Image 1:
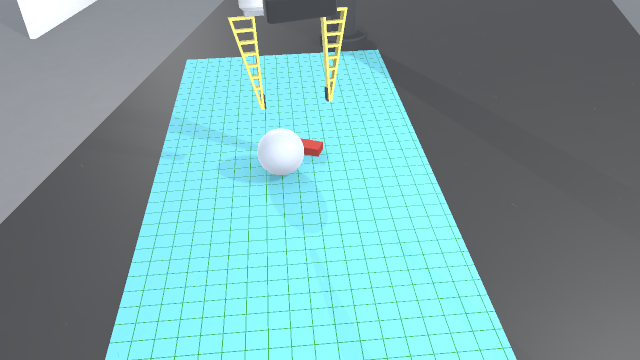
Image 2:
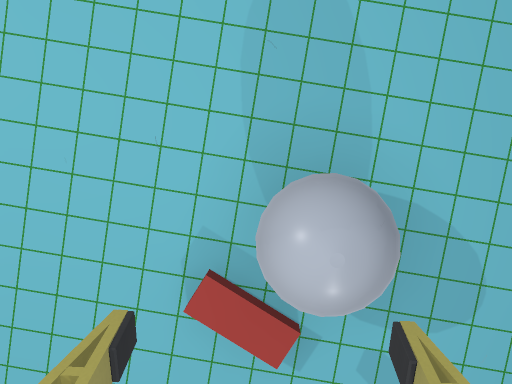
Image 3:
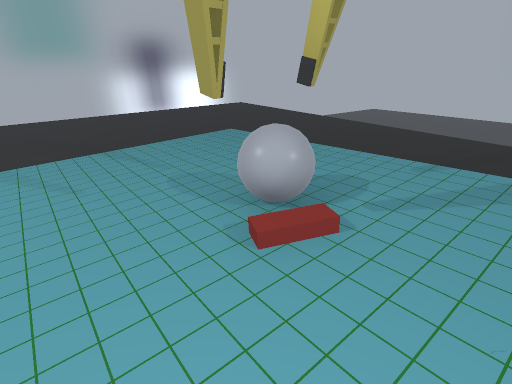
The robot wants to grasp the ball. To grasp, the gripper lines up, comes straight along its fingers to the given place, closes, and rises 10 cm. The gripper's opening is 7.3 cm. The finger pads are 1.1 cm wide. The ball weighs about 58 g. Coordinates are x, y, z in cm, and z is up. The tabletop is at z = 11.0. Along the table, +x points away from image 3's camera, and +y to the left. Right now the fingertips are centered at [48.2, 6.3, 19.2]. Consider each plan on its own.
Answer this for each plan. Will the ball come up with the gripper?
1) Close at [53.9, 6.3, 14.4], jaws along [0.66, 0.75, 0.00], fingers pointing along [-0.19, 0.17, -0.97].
No
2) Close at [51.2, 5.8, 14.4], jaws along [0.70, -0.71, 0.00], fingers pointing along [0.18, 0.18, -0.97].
Yes
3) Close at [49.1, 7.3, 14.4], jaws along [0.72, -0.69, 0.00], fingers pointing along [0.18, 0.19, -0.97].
No
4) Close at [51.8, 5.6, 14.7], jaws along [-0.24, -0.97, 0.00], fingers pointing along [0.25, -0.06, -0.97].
Yes
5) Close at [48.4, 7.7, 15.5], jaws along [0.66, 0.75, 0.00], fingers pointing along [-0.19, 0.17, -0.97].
No
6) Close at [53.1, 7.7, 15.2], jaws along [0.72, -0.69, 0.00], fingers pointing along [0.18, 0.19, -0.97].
No
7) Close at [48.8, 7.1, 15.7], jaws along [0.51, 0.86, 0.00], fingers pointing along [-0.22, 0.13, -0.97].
No
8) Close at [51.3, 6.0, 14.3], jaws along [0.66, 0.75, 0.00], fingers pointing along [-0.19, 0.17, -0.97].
Yes
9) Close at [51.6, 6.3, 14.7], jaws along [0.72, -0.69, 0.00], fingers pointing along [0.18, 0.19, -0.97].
Yes
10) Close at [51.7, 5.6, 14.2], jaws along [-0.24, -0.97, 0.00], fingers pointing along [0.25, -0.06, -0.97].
Yes
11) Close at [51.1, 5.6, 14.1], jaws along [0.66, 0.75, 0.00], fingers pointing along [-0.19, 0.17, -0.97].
Yes
